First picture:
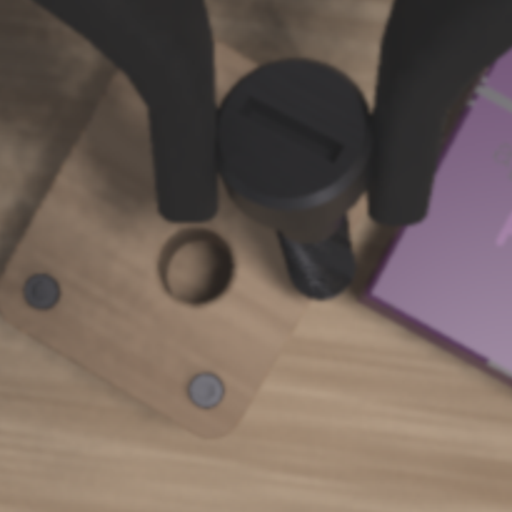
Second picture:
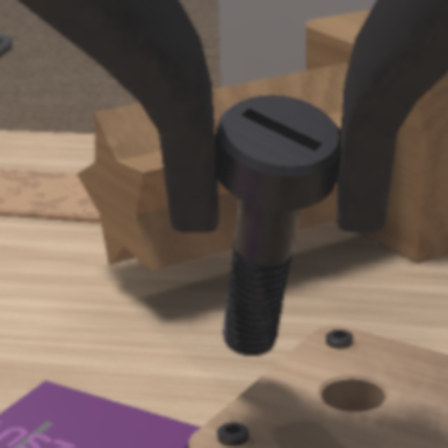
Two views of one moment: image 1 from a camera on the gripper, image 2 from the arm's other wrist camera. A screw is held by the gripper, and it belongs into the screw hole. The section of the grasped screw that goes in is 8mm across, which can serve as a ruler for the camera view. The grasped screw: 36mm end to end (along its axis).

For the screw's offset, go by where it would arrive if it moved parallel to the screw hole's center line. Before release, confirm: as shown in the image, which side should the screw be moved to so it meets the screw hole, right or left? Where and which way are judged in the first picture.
Left
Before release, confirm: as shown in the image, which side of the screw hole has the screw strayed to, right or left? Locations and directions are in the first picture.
Right
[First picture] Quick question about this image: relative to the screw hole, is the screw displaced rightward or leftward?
It's displaced rightward.
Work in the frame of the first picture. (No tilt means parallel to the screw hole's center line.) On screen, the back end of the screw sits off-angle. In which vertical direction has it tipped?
Up
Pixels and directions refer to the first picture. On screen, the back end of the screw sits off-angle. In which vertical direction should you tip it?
Down
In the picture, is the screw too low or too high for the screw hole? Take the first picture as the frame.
It's too low in the picture.
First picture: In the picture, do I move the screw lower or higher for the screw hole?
Move it higher in the picture.
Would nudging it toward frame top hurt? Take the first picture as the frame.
No
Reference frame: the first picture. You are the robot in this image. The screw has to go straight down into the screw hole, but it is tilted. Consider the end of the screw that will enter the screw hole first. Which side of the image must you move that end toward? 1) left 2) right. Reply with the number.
1
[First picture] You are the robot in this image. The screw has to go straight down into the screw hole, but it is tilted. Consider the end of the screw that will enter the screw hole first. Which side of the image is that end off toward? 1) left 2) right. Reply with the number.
2
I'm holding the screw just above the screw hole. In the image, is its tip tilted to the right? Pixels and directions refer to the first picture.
Yes
